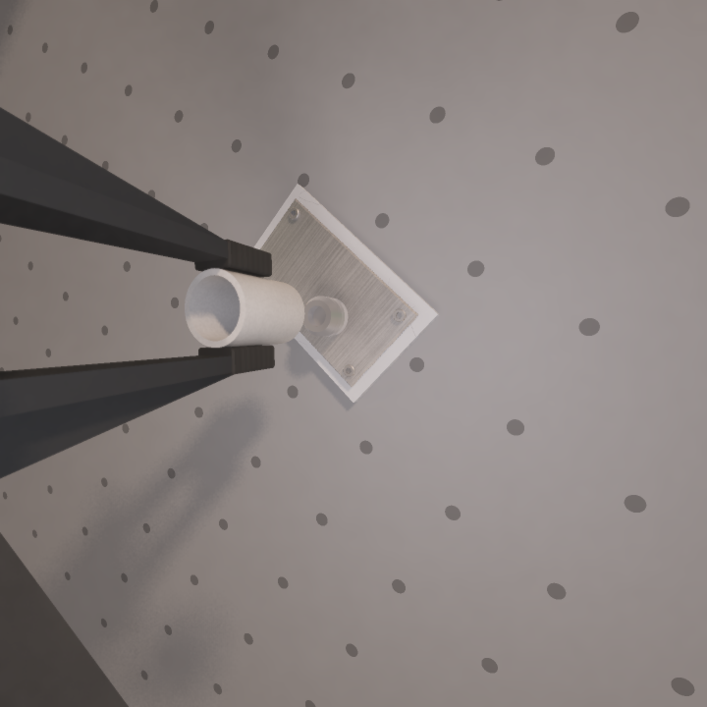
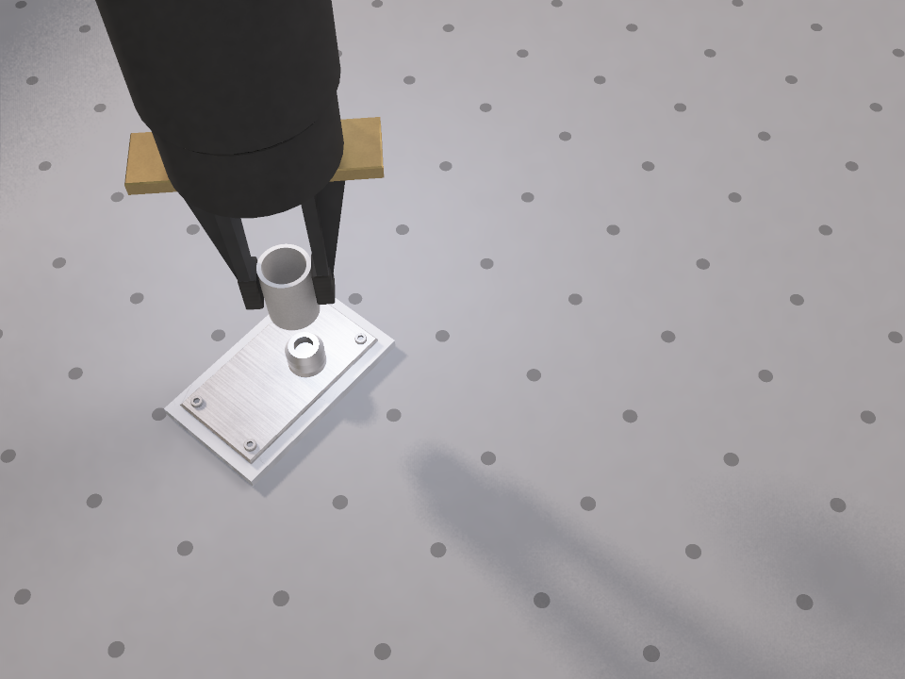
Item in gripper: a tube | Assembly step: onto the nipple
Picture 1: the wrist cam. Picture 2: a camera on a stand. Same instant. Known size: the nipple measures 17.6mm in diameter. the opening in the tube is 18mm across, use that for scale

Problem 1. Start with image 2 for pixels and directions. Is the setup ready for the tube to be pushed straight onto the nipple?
Yes. It's lined up and straight, so push it straight on.
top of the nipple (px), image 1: (316, 315)
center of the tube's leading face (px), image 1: (278, 313)
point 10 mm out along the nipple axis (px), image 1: (304, 315)
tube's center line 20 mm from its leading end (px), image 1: (240, 310)
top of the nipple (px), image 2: (303, 345)
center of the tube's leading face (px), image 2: (294, 309)
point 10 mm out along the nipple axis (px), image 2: (300, 332)
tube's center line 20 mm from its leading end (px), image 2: (287, 281)
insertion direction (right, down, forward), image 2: [0.01, 0.54, 0.84]
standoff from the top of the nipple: 28.2 mm
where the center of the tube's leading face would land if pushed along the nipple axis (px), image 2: (303, 345)
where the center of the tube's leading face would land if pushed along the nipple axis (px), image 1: (316, 315)
